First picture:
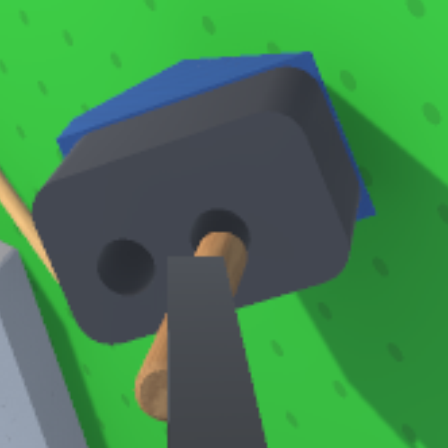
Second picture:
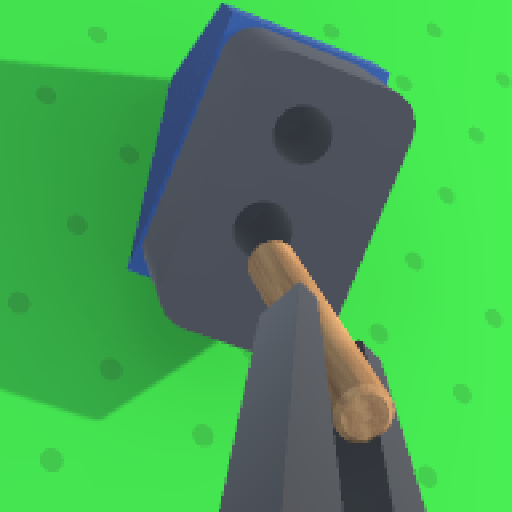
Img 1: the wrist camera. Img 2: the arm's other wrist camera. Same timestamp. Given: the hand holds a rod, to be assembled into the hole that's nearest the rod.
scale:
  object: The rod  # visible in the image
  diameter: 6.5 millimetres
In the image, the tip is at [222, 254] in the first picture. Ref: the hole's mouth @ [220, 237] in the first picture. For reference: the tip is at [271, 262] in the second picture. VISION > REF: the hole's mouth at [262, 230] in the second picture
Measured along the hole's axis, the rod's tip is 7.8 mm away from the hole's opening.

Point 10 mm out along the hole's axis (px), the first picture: [207, 267]
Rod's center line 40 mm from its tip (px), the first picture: [169, 382]
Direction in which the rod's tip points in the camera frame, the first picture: [0.19, -0.13, 0.97]
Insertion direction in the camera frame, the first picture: [0.21, -0.20, 0.96]
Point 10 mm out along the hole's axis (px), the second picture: [277, 252]
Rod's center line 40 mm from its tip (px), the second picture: [357, 403]
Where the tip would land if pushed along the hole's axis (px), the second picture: [260, 244]
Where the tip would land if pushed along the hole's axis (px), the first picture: [231, 230]

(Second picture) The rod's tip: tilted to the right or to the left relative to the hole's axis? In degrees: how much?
Left, 2°

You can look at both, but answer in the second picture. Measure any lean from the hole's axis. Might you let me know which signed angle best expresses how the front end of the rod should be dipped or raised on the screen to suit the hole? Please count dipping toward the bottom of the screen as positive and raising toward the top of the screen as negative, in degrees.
+4°

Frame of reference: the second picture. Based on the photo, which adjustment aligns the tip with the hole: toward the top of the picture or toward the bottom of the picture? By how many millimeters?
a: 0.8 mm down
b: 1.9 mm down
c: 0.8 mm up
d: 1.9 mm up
d

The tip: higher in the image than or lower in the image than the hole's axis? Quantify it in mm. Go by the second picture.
Lower, 1.9 mm

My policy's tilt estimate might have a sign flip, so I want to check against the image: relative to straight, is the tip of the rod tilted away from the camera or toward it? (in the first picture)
The tip is tilted away from the camera.

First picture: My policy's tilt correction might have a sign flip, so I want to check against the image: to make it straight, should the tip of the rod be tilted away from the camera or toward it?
The tip should be tilted toward the camera.
